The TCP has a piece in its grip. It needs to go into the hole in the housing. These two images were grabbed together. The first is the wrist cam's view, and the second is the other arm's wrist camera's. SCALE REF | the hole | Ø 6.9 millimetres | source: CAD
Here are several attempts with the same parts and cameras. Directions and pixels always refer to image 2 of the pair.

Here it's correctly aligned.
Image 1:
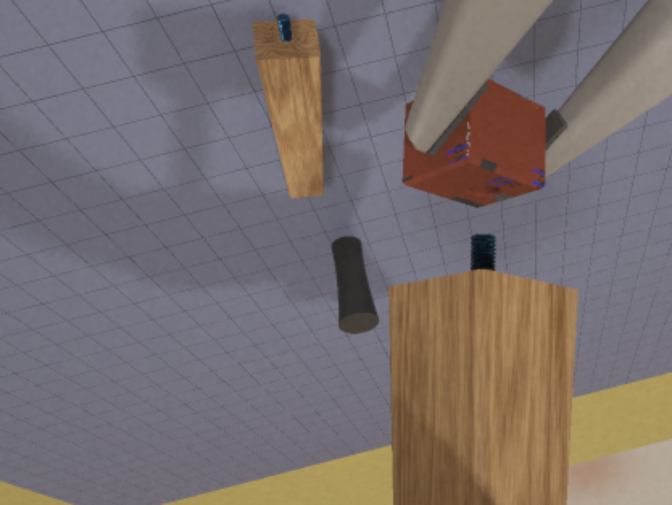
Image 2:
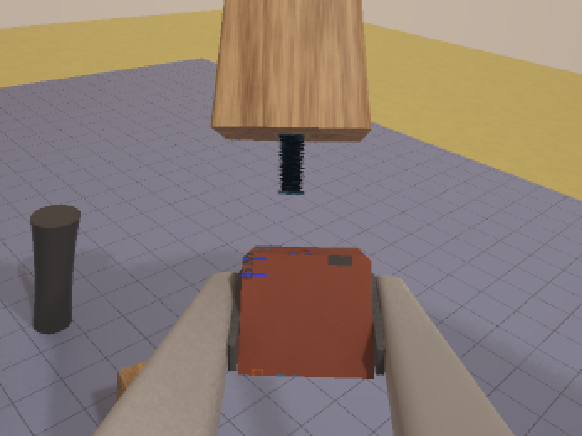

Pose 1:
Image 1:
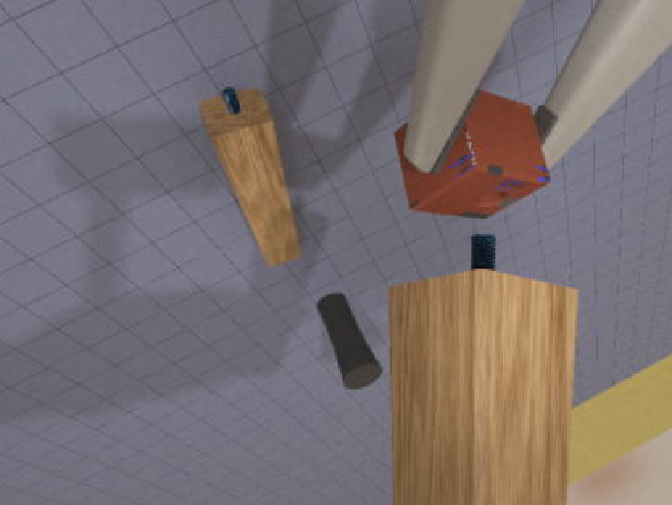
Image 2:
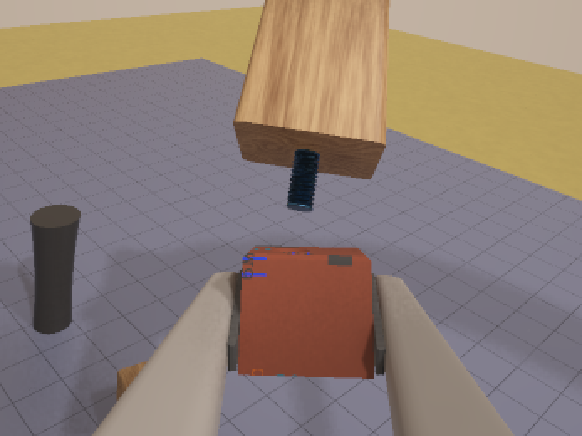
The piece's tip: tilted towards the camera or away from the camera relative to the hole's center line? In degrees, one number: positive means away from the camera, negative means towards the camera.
-12
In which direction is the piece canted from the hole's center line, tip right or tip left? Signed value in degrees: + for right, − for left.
-8
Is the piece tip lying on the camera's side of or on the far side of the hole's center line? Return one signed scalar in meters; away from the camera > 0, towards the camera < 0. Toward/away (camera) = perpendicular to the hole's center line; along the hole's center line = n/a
0.003
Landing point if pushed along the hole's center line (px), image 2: (299, 248)

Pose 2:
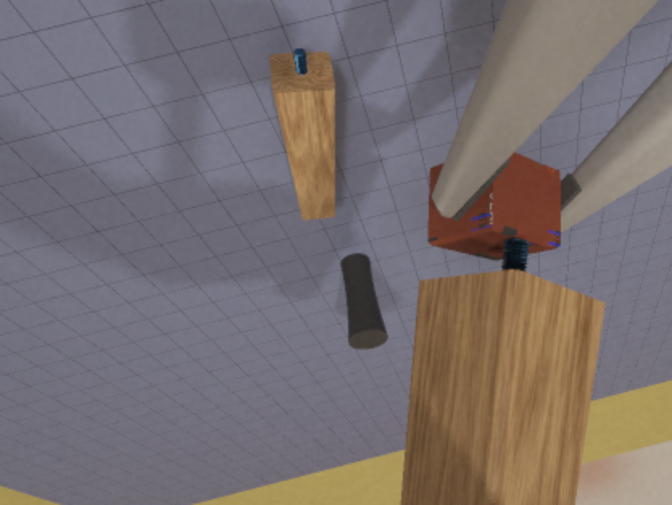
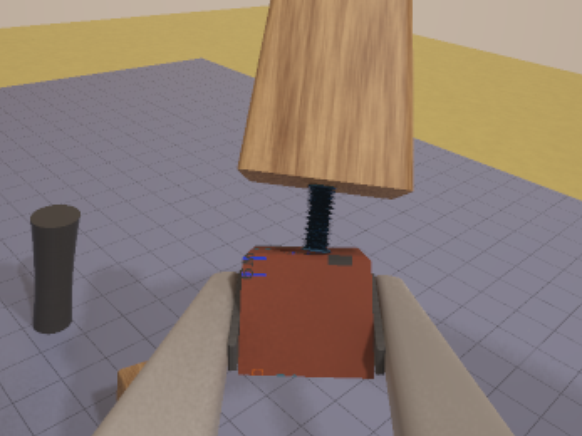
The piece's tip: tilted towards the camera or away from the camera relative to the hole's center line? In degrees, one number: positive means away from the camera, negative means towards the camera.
-3
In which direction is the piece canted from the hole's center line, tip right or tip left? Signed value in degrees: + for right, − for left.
-6
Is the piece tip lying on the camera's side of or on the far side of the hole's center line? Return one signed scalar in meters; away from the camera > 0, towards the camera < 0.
-0.009
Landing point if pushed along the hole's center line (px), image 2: (315, 254)
